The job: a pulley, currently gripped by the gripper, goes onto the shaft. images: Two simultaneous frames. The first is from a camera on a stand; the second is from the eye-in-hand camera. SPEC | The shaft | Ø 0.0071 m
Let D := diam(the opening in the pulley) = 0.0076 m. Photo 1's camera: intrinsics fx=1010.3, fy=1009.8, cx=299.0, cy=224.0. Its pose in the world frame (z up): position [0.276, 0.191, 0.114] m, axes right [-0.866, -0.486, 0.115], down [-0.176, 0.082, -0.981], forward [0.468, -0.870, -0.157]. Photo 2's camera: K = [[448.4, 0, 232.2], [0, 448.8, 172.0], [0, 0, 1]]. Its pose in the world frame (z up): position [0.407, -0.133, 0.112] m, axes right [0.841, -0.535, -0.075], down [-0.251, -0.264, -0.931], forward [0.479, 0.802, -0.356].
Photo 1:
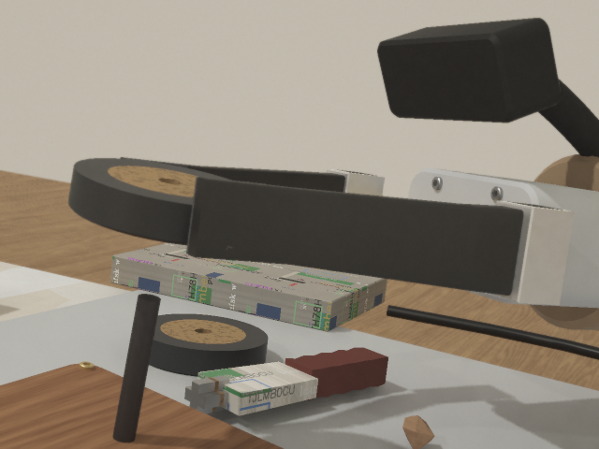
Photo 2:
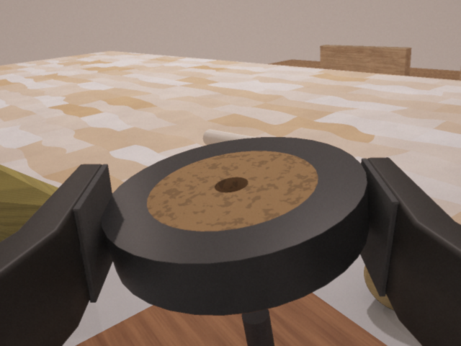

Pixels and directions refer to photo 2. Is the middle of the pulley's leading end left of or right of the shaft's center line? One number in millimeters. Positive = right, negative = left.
-0.2
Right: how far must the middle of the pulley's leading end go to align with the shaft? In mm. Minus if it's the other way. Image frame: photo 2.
0.2
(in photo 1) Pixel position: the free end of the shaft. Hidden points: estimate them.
(149, 297)
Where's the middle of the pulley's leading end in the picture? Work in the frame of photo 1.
(163, 219)
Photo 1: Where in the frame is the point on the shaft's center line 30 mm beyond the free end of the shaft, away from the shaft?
(166, 203)
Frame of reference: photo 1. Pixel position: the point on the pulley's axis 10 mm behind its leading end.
(169, 187)
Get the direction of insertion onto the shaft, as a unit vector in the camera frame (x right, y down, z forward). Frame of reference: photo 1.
[-0.20, 0.96, 0.20]
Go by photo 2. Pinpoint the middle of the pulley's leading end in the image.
(239, 230)
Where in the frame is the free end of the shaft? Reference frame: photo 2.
(255, 314)
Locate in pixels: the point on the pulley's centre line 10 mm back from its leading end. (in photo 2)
(232, 191)
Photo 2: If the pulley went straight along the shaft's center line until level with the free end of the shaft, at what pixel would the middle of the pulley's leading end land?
(254, 314)
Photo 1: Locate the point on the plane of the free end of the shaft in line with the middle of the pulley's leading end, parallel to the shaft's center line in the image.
(149, 297)
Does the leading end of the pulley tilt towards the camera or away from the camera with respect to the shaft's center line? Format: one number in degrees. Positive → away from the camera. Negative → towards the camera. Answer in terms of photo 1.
0.0
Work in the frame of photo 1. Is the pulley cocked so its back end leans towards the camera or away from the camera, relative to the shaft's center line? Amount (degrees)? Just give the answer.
0.0°
